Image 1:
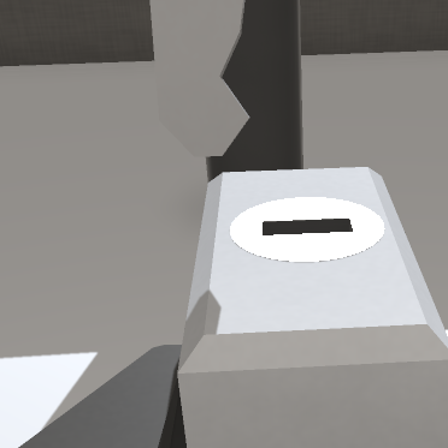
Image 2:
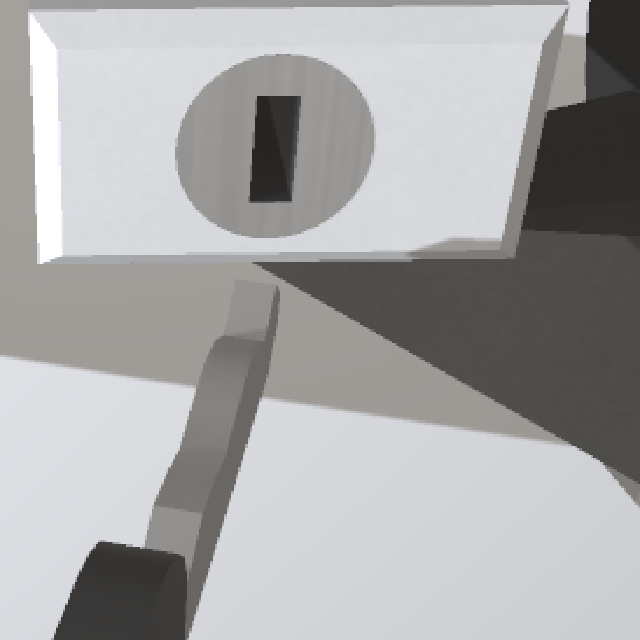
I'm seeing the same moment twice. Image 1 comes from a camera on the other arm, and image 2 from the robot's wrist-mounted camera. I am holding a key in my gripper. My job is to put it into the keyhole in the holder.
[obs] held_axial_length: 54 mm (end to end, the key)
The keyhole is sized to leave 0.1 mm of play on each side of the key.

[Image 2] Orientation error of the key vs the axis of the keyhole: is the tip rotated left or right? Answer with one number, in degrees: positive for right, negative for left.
15
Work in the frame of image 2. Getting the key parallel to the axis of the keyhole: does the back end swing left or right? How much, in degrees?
15 degrees right
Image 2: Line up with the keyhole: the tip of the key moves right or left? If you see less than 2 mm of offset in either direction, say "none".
right
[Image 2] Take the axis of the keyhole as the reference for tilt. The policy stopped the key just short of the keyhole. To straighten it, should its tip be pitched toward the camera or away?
Its tip should be pitched toward the camera.
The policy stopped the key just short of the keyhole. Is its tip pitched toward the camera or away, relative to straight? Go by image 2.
Its tip is pitched away from the camera.
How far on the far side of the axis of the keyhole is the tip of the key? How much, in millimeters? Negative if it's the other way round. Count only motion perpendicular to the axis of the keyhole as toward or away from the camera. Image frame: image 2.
7.6
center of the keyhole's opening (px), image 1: [307, 226]
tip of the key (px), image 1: [209, 155]
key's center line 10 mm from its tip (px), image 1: [201, 31]
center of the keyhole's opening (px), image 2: [274, 150]
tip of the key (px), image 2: [259, 303]
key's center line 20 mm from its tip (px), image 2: [200, 483]
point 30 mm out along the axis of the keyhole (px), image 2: [332, 416]
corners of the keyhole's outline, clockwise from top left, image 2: [256, 95], [301, 95], [291, 202], [248, 202]
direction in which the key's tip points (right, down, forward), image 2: [0.26, -0.65, 0.71]
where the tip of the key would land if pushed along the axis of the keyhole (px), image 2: [251, 254]
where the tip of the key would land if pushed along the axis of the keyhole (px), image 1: [215, 225]
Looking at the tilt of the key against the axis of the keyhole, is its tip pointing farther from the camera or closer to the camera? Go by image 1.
closer
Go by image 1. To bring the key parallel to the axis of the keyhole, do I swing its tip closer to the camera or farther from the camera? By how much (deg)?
15 degrees farther
